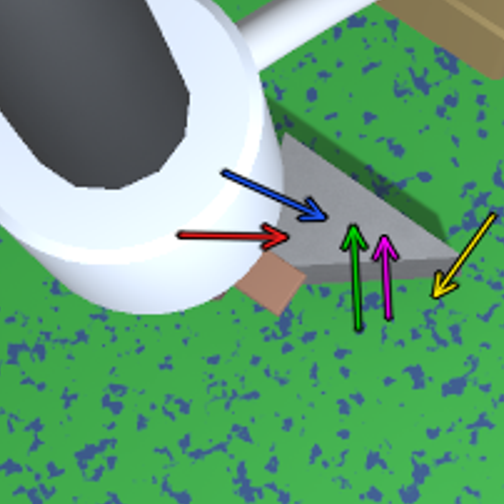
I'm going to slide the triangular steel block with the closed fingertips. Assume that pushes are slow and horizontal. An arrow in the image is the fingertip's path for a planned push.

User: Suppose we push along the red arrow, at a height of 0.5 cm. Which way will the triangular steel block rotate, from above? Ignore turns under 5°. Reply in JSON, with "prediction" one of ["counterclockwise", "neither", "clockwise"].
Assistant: {"prediction": "neither"}
